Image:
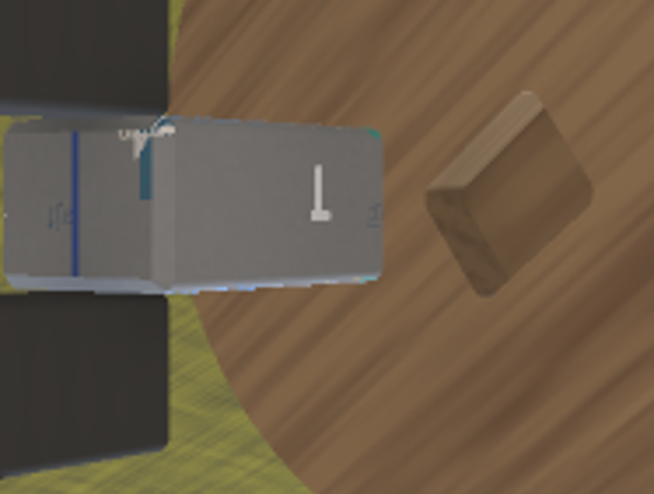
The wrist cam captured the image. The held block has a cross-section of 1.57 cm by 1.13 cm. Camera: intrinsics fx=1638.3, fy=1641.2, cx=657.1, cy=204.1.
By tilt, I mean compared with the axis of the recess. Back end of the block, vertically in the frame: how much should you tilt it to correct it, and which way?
3°, down
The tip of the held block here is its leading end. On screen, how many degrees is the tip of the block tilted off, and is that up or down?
3°, down
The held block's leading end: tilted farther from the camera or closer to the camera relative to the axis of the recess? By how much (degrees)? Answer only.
Farther, 5 deg
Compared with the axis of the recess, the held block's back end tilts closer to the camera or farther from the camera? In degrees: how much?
Closer, 5 deg
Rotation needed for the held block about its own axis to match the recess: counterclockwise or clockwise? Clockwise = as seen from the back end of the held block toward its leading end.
Counterclockwise
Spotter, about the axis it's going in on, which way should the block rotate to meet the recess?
Counterclockwise
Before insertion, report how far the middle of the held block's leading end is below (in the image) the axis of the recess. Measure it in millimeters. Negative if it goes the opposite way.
-1
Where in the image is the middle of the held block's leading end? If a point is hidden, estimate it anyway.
[310, 204]
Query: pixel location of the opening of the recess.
[505, 195]
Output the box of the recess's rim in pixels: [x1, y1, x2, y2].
[418, 83, 599, 304]
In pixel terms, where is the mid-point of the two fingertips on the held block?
[130, 204]
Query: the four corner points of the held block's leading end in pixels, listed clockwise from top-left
[243, 144], [381, 141], [381, 267], [243, 264]
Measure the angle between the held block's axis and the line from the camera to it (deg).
41 deg
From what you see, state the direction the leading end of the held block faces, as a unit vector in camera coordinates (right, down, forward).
[0.49, 0.00, 0.87]
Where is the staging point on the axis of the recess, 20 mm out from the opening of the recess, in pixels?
[343, 209]
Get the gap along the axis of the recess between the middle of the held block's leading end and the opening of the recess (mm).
23 mm
